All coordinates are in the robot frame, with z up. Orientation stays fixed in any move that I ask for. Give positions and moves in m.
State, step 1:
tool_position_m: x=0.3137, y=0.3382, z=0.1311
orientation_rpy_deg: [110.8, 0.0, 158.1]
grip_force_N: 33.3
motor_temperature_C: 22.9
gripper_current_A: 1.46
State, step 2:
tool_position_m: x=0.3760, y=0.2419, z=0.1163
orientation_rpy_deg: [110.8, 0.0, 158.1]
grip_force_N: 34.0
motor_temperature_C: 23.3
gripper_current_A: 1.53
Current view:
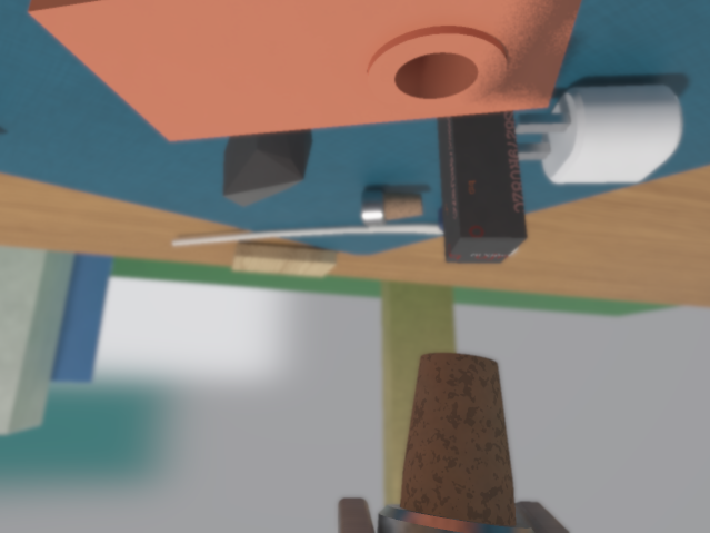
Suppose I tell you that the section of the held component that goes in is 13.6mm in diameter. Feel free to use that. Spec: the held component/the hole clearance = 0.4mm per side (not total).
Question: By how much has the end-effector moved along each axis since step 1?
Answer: x=0.0623, y=-0.0963, z=-0.0148
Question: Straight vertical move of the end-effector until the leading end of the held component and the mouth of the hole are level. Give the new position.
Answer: x=0.3760, y=0.2419, z=0.0682
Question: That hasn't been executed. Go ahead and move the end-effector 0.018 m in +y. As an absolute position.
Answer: x=0.3760, y=0.2599, z=0.1163
